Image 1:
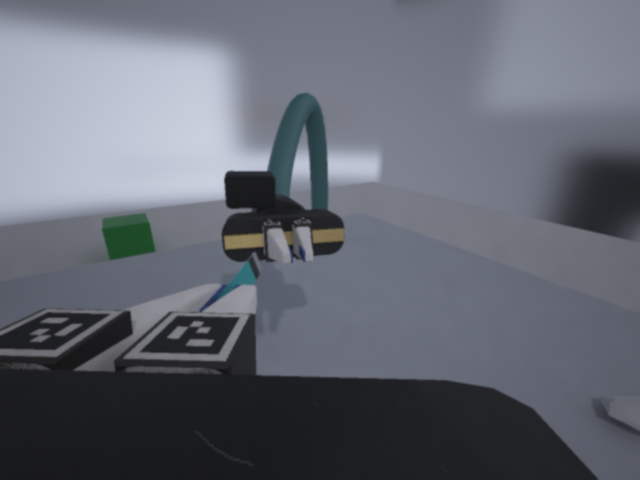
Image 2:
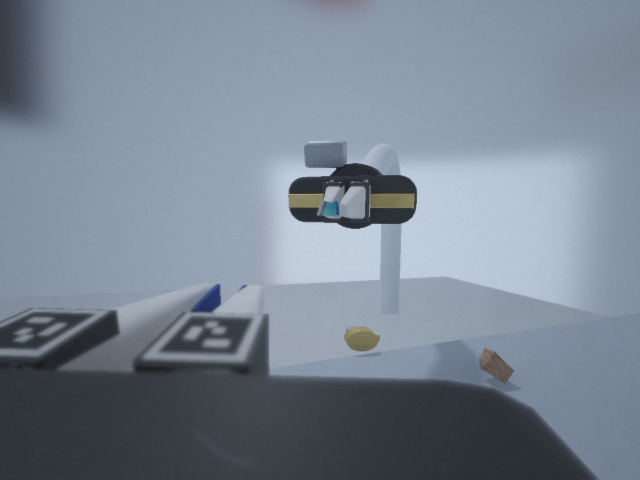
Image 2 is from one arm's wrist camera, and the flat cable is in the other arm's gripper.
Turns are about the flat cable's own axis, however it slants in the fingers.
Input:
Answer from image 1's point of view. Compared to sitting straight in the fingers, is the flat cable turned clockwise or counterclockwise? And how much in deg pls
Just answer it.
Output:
18.5° counterclockwise
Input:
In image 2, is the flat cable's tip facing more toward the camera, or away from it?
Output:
toward
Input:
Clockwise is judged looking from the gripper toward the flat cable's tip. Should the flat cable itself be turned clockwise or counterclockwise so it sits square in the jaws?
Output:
clockwise
